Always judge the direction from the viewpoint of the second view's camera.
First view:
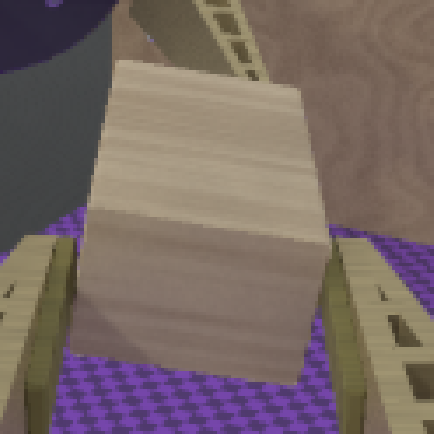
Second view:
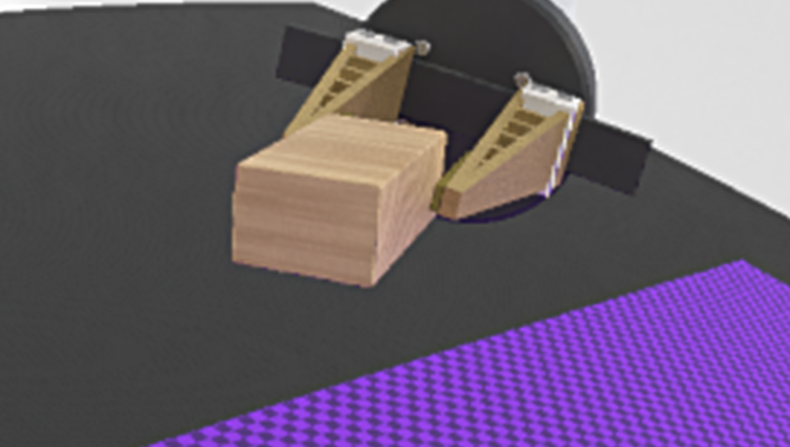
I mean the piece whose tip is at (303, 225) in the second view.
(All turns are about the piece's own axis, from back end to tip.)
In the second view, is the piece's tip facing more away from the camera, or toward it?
Toward
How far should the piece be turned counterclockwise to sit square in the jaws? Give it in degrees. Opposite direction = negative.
-9.2
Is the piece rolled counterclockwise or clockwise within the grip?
Counterclockwise
